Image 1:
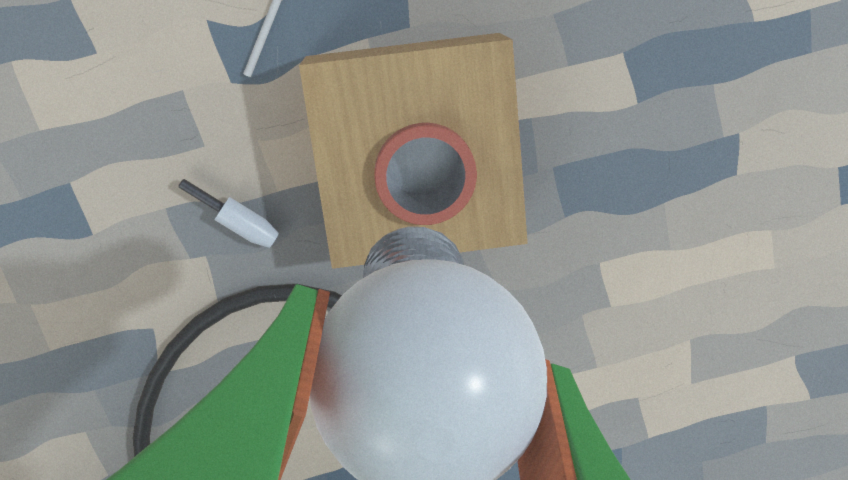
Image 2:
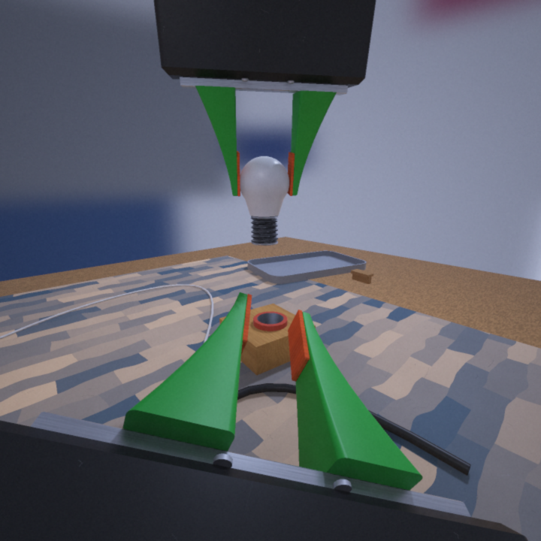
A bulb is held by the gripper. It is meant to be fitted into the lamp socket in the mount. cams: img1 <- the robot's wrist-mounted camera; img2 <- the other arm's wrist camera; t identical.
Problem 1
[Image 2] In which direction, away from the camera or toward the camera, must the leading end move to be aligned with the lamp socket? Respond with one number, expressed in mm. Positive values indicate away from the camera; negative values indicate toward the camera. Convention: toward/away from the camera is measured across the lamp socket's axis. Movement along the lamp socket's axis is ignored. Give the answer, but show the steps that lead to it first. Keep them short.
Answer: Image 2: leading end at (264, 243), lamp socket at (270, 318)
Image 1: leading end at (413, 272), lamp socket at (425, 176)
Let g be the gap along the axis, d the offset away from image 2's camera, and s the offset to the right in image 2
s ≈ -5.3 mm
In image 2 it looks 69.2 mm out along the axis: 0.91 g + 0.42 d = 69.2
In image 1 it looks 22.5 mm out along the axis: 0.26 g - 0.71 d + 0.65 s = 22.5
Solving: g = 79.5 mm, d = -7.4 mm
Answer: 7.4

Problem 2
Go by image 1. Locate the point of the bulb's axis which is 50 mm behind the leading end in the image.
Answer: (426, 367)

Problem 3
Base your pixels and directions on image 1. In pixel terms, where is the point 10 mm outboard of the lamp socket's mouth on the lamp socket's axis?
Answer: (427, 184)

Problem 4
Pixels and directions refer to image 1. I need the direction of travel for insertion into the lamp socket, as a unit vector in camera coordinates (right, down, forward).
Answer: [-0.06, -0.32, 0.94]

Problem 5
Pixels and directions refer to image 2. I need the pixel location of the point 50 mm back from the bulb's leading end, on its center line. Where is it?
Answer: (264, 187)

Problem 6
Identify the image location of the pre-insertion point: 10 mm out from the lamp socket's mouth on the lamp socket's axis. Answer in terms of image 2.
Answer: (270, 309)

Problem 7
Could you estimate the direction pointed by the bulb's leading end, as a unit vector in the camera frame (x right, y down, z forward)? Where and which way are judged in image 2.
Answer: [0.00, 0.96, 0.27]

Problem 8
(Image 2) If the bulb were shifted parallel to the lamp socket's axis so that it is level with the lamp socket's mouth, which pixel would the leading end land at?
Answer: (265, 321)

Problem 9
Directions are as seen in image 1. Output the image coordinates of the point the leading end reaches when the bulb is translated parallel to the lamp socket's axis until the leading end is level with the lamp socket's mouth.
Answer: (402, 189)

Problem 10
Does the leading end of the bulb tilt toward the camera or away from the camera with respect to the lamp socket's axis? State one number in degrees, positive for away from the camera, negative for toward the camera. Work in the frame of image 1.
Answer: 0
